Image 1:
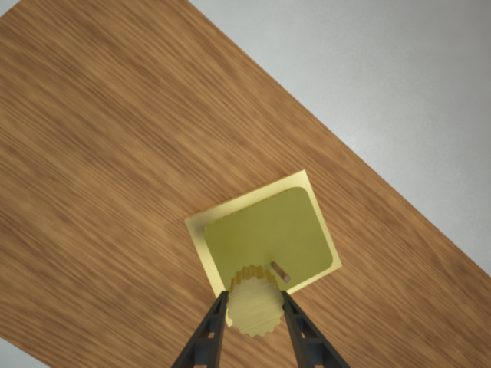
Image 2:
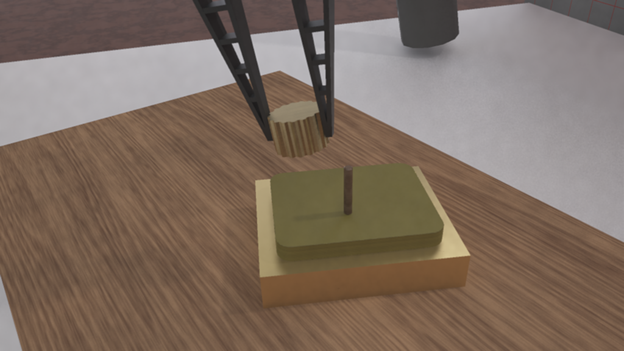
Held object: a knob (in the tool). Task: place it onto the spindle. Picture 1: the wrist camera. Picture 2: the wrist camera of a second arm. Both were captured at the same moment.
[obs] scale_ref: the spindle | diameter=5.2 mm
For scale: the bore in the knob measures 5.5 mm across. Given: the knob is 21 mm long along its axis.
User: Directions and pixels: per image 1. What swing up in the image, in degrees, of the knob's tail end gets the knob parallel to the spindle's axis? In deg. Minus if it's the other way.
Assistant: -1.7

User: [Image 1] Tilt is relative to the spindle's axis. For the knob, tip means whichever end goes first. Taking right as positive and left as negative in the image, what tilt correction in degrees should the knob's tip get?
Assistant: -10.2°

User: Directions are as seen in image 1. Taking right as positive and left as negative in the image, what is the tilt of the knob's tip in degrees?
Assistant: 10.2°

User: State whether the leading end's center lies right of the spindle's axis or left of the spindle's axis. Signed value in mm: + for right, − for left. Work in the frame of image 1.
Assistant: -26.6
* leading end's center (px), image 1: (253, 289)
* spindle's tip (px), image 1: (287, 279)
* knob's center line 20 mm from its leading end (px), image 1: (255, 305)
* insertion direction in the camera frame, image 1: [-0.18, 0.04, 0.98]
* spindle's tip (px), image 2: (348, 167)
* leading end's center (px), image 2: (302, 145)
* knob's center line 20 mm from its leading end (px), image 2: (295, 112)
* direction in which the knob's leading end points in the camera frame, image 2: [0.19, 0.87, 0.45]
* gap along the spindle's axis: 10.8 mm
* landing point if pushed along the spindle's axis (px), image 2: (303, 161)
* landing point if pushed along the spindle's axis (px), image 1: (250, 282)
